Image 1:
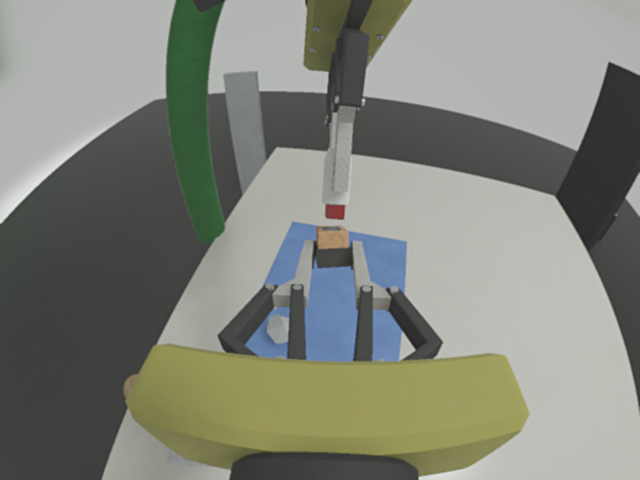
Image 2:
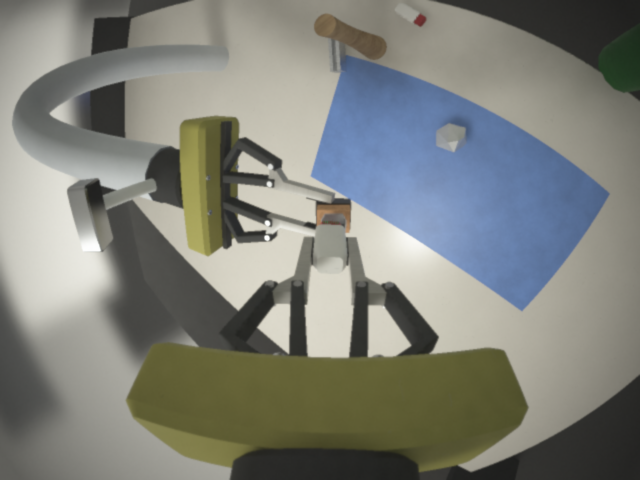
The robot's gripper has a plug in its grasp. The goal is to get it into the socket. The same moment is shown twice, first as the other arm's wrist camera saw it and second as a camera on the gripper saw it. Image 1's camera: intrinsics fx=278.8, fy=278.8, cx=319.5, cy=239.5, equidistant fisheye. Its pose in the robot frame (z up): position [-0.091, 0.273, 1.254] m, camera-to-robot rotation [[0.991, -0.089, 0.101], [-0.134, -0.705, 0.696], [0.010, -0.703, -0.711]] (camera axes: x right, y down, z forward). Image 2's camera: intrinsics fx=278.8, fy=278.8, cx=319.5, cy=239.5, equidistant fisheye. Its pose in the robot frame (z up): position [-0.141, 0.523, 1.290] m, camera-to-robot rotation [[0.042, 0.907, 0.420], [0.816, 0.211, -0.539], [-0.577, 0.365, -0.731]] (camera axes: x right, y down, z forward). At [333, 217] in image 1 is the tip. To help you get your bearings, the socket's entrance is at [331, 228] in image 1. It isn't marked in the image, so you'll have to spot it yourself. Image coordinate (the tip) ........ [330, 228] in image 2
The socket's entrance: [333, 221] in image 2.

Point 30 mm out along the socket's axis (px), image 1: [329, 185]
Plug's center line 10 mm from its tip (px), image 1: [334, 203]
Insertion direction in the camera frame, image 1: [0.03, 0.98, 0.20]
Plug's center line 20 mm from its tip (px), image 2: [330, 242]
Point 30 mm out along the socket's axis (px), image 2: [334, 239]
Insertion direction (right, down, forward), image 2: [0.03, -0.45, 0.89]
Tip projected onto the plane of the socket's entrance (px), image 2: [330, 224]
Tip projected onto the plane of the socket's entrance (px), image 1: [334, 229]
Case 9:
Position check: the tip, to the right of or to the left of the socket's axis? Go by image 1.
Right
